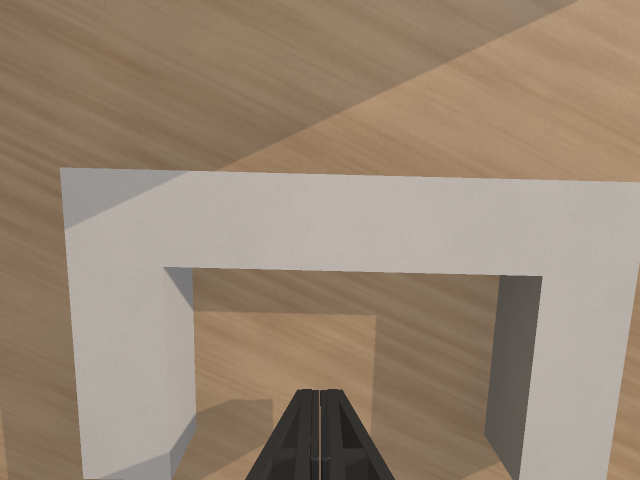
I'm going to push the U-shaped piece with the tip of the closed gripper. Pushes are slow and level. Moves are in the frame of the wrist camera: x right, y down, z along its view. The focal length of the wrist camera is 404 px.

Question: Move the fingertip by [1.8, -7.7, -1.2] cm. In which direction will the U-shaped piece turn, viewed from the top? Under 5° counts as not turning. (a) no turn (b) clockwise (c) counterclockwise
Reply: a
